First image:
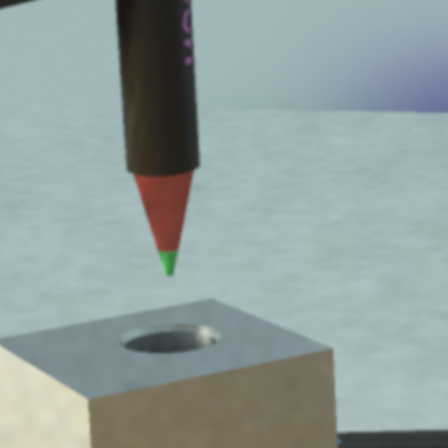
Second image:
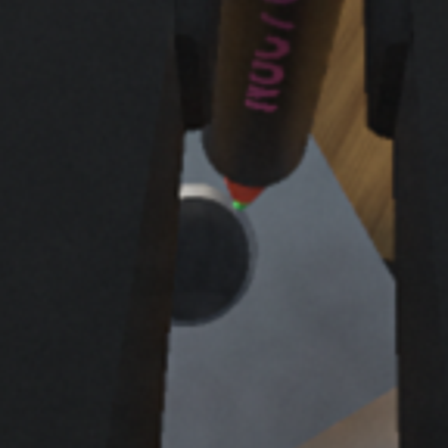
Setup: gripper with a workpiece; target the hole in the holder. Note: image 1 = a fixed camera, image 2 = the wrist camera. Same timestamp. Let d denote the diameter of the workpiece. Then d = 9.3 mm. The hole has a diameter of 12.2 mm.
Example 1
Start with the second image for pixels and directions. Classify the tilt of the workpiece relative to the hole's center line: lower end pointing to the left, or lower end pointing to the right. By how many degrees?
5 deg left
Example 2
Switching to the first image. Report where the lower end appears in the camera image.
(169, 275)
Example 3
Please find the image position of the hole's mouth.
(170, 338)
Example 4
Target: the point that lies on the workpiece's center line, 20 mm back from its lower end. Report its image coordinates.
(160, 123)
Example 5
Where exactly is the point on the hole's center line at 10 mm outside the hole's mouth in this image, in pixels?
(165, 264)
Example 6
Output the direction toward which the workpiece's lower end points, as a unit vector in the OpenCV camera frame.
[0.08, 0.96, 0.27]
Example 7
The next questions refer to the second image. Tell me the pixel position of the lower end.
(240, 205)
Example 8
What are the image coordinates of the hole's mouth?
(189, 252)
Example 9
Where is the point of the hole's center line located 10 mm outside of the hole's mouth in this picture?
(184, 210)
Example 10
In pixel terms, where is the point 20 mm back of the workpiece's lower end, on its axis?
(260, 103)
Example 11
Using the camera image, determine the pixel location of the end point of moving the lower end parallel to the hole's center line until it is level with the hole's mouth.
(242, 247)
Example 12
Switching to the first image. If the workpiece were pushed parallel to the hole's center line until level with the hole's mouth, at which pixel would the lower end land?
(174, 349)
